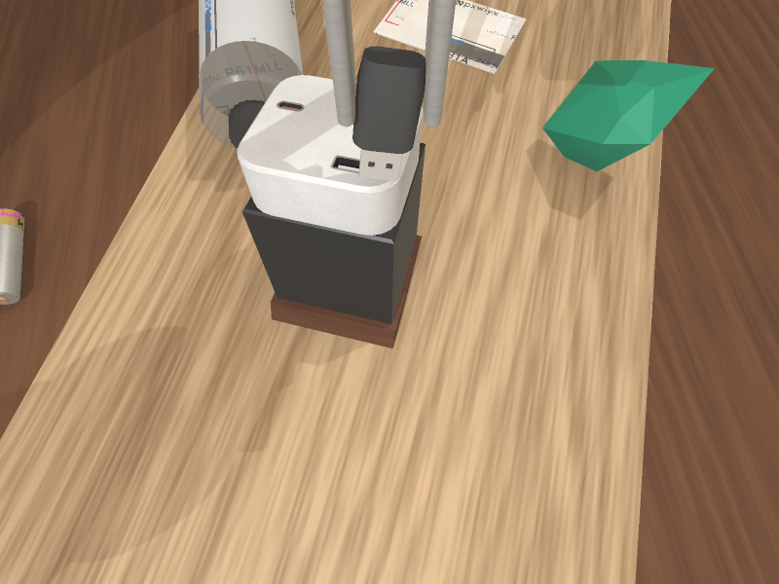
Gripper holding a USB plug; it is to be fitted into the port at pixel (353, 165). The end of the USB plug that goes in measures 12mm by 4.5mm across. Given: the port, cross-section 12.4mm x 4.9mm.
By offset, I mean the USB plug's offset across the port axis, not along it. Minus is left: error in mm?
7.7 mm

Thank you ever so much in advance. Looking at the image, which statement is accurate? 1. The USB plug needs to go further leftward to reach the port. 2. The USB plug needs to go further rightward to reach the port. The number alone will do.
1

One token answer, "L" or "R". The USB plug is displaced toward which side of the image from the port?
R

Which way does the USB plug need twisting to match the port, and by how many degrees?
Clockwise, 15°

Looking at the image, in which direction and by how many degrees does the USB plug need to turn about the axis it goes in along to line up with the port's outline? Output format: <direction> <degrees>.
clockwise 15

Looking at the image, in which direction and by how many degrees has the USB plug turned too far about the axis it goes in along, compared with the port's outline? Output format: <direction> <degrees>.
counterclockwise 15

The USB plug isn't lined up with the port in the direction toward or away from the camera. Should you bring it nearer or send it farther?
Farther

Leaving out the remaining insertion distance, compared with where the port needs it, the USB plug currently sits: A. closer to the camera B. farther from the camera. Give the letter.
A

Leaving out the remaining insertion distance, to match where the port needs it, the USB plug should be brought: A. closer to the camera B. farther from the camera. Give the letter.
B

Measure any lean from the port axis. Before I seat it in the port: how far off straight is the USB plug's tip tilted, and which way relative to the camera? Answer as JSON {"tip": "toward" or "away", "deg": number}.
{"tip": "toward", "deg": 5}

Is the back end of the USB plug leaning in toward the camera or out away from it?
away

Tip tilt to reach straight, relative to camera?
5° away from the camera.

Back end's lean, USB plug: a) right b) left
a

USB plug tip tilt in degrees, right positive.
-7

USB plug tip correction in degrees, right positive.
7
